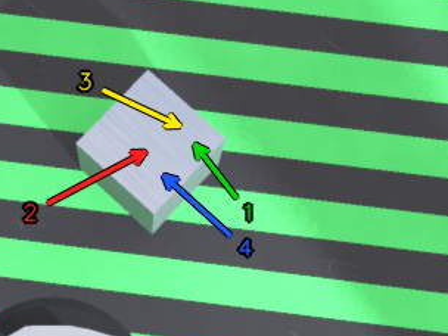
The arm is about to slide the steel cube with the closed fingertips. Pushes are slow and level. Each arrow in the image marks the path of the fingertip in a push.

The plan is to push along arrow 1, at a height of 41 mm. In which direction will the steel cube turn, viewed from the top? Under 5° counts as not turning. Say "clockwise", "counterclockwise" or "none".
counterclockwise
